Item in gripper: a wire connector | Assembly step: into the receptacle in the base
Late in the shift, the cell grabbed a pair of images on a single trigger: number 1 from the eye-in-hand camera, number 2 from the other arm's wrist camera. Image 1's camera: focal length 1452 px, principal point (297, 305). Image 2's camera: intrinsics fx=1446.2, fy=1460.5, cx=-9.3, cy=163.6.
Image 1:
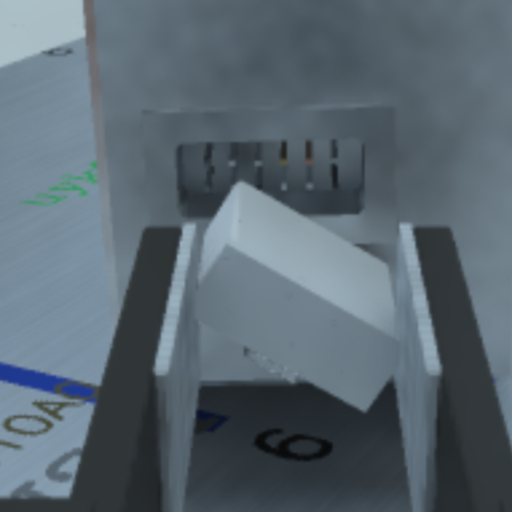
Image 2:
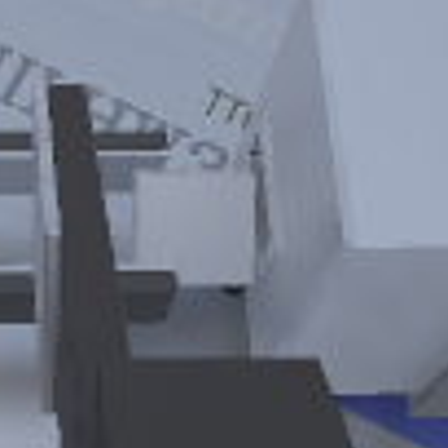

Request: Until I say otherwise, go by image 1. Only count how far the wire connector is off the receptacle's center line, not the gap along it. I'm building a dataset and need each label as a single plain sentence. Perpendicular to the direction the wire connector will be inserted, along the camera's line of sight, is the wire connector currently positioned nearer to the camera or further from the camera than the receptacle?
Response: It is positioned further from the camera.

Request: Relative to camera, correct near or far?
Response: Near

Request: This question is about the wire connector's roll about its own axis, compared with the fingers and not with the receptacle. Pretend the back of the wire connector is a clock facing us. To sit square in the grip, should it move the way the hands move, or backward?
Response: It should move backward, 32°.

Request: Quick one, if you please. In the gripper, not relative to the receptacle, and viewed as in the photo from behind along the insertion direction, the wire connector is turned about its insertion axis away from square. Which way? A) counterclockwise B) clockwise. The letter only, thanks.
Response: B

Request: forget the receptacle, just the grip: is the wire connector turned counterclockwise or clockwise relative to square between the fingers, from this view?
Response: clockwise

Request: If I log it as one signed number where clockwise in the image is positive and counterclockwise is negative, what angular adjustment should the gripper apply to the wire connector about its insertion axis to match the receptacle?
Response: -33°

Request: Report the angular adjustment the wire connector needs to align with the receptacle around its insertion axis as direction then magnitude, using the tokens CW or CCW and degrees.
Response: CCW 33

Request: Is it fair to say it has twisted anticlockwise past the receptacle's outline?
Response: No

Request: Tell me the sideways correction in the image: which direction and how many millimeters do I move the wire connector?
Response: Left, 3.3 mm
